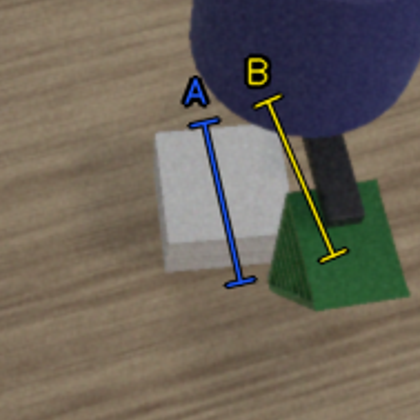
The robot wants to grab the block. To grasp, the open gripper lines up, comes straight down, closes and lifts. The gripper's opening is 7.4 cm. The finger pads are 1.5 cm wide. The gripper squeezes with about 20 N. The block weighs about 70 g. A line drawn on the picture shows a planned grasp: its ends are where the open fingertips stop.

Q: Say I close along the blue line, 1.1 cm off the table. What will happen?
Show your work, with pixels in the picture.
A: Open fingertips: (204, 123) and (240, 282)
Way in: clear.
The fingers overlap it by 2.1 cm from their tips.
Width at the pads: 4.9 cm
Once gripped, the pads press on it head-on.
Weight: about 70 g
Center of mass: (220, 198), 0.1 cm horizontally from the middle of where it's gripped
The pads can hold that.
Answer: It's held firmly, and lifts cleanly.
